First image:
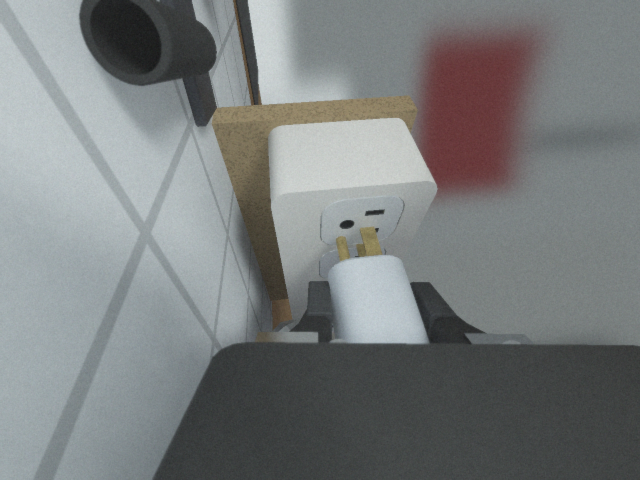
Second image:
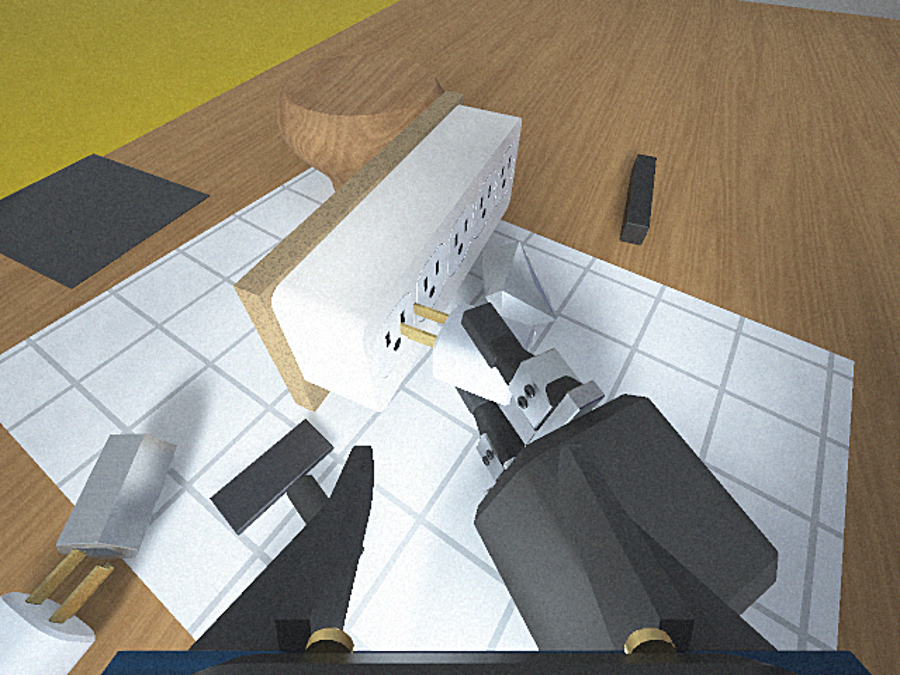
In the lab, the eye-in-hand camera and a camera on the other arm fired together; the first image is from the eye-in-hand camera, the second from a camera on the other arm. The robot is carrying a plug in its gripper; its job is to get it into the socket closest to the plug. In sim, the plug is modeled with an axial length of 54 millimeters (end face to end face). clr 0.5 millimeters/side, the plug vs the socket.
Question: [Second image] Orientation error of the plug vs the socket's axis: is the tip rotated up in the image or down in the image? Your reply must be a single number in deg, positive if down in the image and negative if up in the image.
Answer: 0
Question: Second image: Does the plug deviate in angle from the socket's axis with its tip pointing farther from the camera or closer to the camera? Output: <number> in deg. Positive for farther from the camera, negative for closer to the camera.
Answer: 0
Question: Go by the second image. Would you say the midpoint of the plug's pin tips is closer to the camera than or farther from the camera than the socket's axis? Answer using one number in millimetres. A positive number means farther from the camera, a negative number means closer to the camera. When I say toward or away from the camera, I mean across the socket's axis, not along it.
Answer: 6.9
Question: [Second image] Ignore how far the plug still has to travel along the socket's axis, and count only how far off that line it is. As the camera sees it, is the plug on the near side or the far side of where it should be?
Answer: the far side
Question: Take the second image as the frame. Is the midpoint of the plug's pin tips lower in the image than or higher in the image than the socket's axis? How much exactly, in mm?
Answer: higher, 6.2 mm
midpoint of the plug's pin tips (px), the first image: (353, 237)
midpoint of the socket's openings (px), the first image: (360, 223)
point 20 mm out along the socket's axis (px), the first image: (371, 263)
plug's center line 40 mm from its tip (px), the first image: (374, 323)
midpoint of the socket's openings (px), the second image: (396, 336)
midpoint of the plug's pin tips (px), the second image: (407, 325)
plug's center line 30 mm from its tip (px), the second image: (470, 348)
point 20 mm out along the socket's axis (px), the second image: (438, 352)
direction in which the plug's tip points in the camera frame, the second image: [-0.91, -0.33, 0.25]
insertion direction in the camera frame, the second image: [-0.91, -0.33, 0.25]
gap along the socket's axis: 0.6 mm
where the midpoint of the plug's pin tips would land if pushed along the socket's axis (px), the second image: (406, 324)
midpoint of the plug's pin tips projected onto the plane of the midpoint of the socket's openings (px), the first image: (353, 235)
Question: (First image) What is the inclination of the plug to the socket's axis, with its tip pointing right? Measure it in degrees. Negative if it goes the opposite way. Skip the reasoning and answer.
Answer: 0
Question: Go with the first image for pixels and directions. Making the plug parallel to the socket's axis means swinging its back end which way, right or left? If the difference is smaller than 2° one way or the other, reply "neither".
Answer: neither
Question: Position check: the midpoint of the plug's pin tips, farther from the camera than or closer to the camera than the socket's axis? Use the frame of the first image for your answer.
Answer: farther
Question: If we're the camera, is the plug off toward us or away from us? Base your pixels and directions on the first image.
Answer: away from us
